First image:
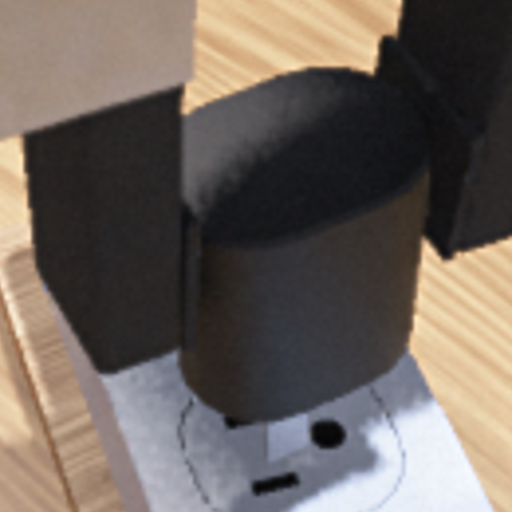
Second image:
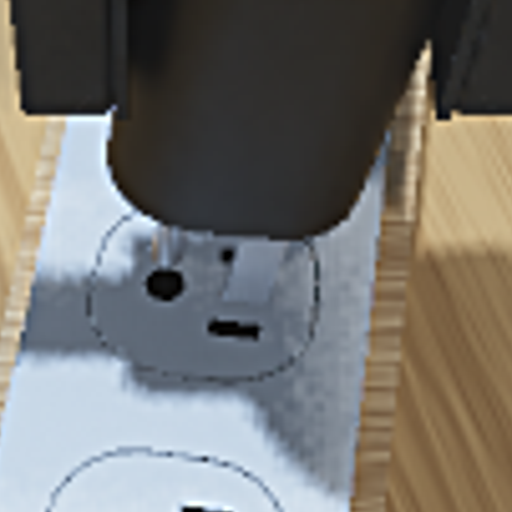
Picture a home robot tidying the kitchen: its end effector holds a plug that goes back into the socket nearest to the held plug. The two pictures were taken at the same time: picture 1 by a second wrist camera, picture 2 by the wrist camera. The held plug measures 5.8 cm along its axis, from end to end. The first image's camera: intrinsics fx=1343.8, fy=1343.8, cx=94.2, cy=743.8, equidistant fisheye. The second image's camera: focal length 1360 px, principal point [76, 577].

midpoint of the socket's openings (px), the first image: [292, 442]
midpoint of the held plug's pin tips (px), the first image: [295, 405]
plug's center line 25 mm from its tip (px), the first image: [294, 311]
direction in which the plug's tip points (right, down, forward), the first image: [0.14, 0.27, 0.95]
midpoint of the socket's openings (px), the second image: [204, 289]
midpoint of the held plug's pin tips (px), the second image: [206, 259]
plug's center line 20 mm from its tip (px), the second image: [235, 162]
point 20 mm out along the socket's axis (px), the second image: [212, 204]
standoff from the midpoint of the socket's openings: 8.6 mm
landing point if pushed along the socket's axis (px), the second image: [203, 294]
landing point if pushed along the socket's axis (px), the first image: [290, 438]
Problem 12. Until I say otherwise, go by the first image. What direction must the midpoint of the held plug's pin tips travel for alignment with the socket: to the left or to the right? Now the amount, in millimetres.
0.3 mm right
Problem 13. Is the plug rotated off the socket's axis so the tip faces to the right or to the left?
right
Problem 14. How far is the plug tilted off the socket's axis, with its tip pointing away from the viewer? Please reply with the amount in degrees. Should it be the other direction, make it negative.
7.2
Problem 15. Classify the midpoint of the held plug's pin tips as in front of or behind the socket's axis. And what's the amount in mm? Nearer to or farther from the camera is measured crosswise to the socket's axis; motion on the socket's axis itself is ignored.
0.9 mm behind
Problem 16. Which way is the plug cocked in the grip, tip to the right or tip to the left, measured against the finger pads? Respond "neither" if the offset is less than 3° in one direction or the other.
right
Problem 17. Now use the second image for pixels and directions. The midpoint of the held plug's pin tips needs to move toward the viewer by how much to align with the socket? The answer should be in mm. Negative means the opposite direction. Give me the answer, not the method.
-0.9
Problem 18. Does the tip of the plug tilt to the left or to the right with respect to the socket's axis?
left
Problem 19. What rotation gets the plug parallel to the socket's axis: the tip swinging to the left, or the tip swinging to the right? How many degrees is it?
7.5° right
